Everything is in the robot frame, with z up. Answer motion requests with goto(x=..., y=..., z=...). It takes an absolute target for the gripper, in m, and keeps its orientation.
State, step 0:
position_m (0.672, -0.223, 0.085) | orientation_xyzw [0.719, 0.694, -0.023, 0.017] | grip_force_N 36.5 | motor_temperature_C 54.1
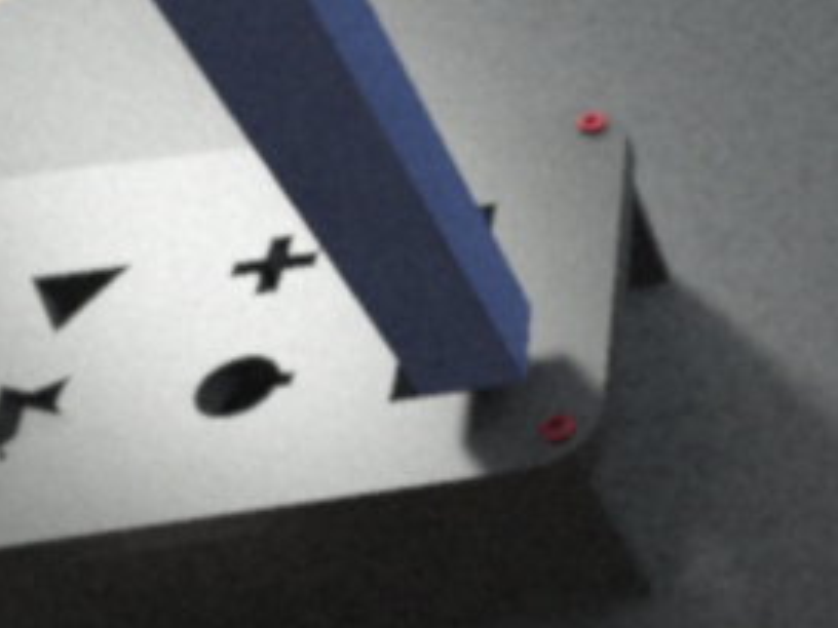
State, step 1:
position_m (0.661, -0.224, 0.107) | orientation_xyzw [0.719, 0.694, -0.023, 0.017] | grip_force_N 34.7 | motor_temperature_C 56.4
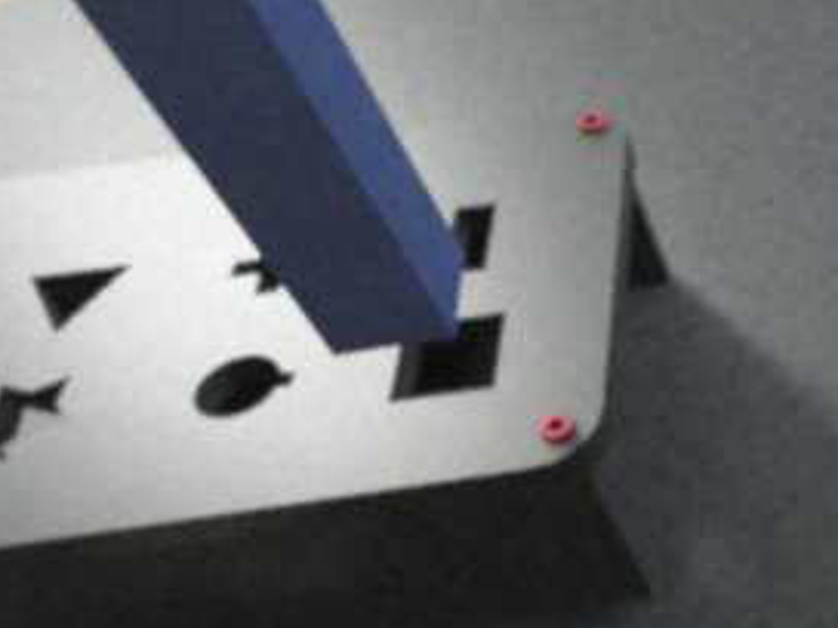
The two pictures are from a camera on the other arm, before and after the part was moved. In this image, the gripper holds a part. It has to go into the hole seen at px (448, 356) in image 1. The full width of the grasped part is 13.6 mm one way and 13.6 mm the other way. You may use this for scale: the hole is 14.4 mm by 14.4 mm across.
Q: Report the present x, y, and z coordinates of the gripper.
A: (0.661, -0.224, 0.107)
